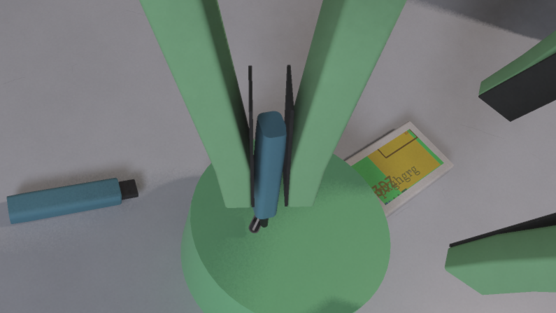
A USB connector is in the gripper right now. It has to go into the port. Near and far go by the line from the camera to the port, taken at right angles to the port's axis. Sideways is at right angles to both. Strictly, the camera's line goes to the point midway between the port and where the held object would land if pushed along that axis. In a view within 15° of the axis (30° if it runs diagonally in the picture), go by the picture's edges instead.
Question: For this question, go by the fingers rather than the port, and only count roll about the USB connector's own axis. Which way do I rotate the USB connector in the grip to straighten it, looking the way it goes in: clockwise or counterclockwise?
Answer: clockwise

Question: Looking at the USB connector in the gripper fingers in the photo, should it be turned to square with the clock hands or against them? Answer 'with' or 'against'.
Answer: with

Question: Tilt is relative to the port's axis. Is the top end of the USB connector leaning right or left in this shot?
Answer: Left.

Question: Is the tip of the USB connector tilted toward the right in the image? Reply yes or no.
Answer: yes

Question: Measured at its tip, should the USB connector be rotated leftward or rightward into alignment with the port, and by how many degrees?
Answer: Leftward, 11°

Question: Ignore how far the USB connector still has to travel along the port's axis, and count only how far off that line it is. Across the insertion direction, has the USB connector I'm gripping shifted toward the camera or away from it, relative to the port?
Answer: It has shifted toward the camera.

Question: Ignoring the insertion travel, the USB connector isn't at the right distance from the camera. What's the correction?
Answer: Move it farther from the camera.

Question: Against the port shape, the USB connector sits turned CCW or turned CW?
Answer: CCW

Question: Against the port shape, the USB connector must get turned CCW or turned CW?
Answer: CW

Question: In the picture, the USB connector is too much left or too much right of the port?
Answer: Too much right

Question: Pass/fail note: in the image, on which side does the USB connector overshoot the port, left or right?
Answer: Right

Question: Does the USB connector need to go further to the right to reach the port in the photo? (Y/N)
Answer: N
